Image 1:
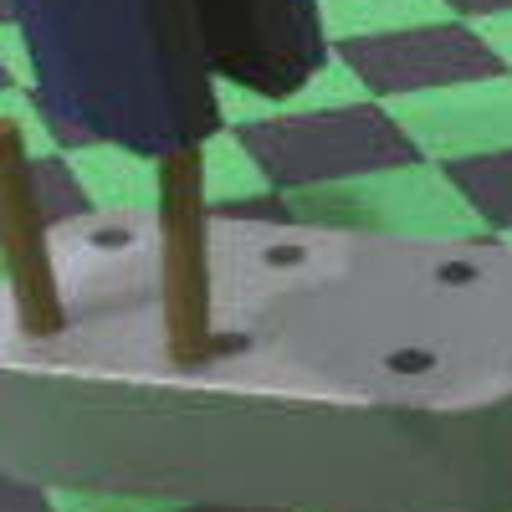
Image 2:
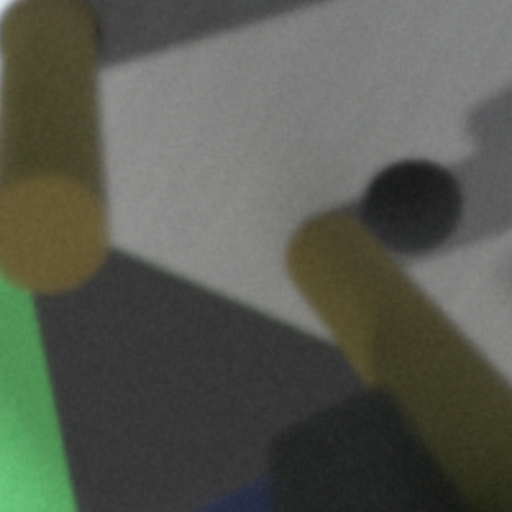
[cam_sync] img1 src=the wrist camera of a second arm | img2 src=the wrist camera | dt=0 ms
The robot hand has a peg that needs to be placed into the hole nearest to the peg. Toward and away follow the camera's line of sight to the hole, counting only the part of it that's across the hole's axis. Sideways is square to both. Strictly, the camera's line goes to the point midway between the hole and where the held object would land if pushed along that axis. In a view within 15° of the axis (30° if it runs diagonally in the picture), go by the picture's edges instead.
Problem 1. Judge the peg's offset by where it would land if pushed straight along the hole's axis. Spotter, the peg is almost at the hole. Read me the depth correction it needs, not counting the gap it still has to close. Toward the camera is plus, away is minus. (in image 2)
+0.9 mm

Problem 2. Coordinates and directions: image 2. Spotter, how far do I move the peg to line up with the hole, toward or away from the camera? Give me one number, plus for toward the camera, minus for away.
+0.9 mm

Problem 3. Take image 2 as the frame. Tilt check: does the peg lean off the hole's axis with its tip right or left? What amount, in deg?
Left, 8.6 degrees

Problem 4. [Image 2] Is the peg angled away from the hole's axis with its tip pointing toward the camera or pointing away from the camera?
Away

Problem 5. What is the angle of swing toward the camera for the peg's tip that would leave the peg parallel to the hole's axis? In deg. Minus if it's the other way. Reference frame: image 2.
2.9

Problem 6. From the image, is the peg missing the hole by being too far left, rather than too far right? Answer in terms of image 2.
Yes

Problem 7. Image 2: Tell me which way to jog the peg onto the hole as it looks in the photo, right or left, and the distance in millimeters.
Right, 6.3 millimeters
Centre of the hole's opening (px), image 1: (226, 343)
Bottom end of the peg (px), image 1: (189, 356)
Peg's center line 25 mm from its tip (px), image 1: (181, 188)
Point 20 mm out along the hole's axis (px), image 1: (205, 219)
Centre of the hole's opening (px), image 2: (412, 206)
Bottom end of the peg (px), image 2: (329, 257)
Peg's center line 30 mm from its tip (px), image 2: (480, 435)
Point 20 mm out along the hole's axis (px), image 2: (474, 342)
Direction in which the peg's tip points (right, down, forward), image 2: [-0.20, -0.23, 0.95]
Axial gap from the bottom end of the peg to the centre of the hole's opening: 0.6 mm
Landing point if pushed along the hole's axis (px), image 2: (328, 253)
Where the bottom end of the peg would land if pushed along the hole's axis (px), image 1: (190, 360)
